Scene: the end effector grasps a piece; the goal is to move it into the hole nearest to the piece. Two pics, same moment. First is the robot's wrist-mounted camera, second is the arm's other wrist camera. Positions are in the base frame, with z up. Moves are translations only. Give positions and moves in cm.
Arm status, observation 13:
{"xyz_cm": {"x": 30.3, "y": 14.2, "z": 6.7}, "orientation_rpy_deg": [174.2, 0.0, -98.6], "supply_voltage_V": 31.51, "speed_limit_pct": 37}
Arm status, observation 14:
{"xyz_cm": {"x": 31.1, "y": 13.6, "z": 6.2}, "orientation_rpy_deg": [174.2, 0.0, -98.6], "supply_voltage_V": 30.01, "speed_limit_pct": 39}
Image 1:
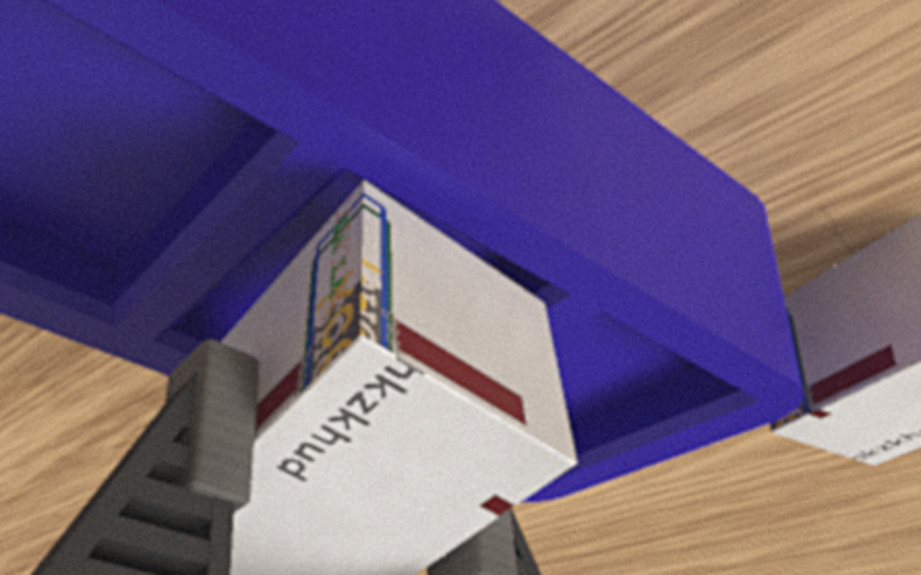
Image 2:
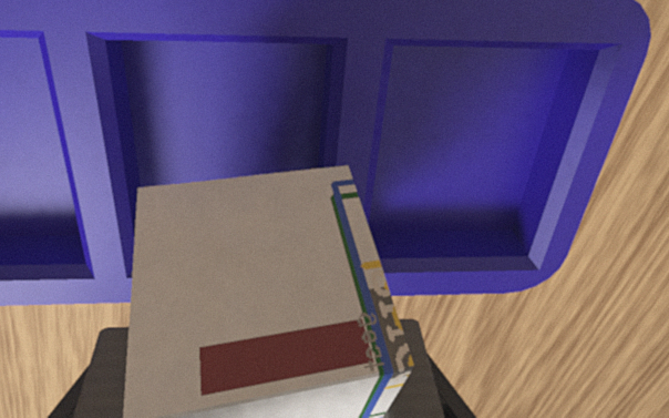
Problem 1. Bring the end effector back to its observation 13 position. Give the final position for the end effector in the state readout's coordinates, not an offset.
{"x": 30.3, "y": 14.2, "z": 6.7}
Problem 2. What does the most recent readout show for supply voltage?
30.01 V
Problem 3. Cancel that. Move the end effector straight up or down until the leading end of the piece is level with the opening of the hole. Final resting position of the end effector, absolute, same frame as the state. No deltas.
{"x": 31.1, "y": 13.6, "z": 5.2}
